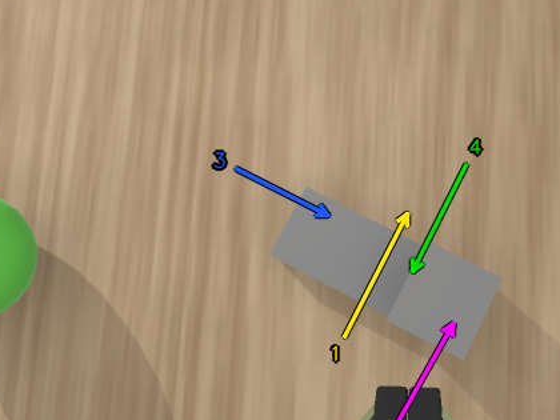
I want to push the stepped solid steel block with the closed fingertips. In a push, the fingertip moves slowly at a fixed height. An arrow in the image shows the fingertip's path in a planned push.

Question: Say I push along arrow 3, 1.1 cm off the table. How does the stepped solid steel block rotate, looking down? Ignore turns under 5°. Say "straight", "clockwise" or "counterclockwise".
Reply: straight
